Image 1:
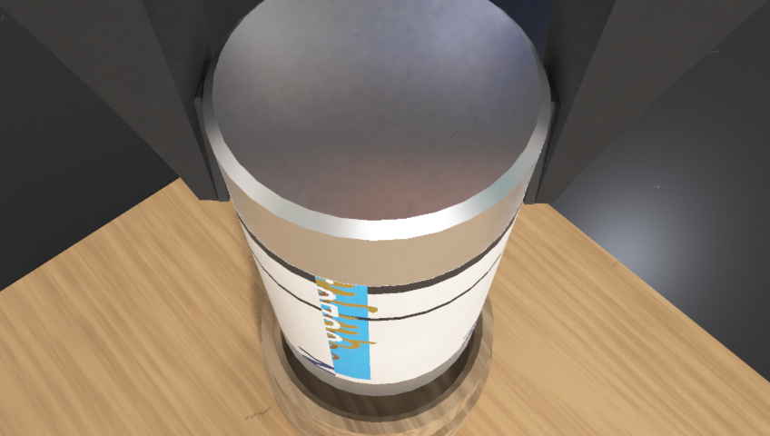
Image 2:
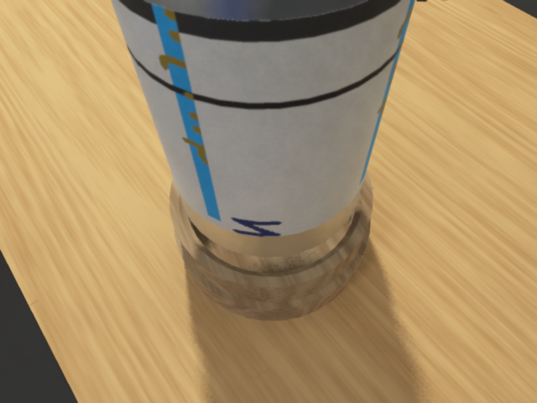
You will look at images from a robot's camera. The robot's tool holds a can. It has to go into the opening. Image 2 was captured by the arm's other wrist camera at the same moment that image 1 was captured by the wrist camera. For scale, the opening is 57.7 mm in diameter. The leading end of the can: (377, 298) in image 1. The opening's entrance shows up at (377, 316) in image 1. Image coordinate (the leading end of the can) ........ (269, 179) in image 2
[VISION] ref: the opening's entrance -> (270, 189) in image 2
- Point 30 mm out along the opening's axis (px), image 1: (378, 268)
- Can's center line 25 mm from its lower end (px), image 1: (377, 260)
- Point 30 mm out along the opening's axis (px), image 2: (267, 131)
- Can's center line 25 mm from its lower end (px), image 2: (268, 123)
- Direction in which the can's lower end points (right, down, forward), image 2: [0.02, 0.55, 0.83]
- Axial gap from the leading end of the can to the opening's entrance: 8.6 mm
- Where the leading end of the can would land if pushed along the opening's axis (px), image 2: (270, 193)
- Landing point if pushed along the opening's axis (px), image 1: (377, 310)

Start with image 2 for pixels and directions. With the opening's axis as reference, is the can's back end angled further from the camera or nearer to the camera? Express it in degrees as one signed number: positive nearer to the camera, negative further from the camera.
-3

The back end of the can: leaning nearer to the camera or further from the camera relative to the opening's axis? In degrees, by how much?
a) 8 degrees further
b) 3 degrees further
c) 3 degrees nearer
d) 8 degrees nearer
b

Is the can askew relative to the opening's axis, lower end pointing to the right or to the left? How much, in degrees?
1 degree left

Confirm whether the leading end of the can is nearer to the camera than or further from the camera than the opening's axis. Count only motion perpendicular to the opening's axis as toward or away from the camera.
Nearer
